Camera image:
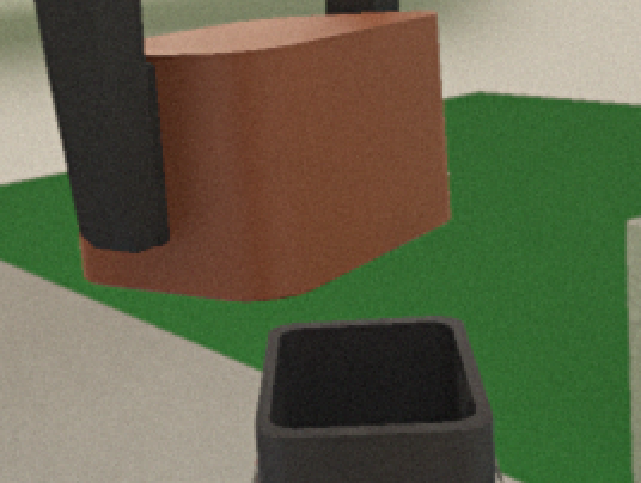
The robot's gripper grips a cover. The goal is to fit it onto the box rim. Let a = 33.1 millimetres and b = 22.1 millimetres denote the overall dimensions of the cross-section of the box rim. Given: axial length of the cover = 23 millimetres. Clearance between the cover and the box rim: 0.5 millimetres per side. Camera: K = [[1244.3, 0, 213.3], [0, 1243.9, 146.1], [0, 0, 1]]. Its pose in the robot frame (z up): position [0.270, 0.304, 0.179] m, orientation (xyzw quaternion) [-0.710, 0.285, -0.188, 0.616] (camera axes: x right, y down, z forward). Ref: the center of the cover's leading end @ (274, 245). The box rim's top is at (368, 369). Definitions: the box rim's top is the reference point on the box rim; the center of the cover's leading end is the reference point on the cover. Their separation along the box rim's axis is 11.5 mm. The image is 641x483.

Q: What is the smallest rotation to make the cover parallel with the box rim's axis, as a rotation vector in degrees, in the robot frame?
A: [1, 0, 0]
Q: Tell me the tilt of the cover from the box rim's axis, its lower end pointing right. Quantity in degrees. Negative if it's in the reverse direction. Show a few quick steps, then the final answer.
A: Lower end at (274, 245)
20 mm back along its center line: (258, 63)
If it were straight, that would be at (260, 63)
The difference has a component of 1.8 px left
At about 9.37 px/mm, that's 1.8 / 9.37 = 0.2 mm
Its upper end leans asin(0.2 / 20) = 1° that way, so its lower end points right
Answer: 1
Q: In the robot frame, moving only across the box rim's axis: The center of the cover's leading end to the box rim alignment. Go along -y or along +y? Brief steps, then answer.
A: Move right ≈ 9.0 mm, along [0.73, -0.69, 0.00]
Move farther from the camera ≈ -9.1 mm, along [0.69, 0.73, 0.00]
y: 9.0 × -0.69 + -9.1 × 0.73 = -12.9 mm
Answer: -y
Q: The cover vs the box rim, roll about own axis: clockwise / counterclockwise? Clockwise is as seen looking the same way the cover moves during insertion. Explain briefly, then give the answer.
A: Across its lower end, its midline runs from (175, 236) to (386, 254)
Matched to the box rim, that would run from (149, 253) to (402, 236)
So it's rolled about 32° clockwise
Answer: Clockwise
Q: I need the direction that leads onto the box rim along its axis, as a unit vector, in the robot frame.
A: [0.00, 0.00, -1.00]
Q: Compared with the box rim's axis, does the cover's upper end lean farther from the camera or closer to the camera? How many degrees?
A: 1° farther
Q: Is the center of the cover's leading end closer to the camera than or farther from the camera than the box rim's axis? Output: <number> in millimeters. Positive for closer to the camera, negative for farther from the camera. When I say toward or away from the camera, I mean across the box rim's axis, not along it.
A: -9.1
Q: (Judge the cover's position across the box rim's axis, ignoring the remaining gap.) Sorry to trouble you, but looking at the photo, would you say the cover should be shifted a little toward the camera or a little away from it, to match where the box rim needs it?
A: toward
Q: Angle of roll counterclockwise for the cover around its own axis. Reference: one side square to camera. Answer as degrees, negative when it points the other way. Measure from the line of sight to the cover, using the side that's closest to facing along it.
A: -36
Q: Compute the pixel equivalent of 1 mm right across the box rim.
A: 9.7
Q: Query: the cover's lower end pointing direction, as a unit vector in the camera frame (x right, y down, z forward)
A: [0.09, 0.98, 0.16]
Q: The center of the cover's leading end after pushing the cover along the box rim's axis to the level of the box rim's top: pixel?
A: (282, 345)
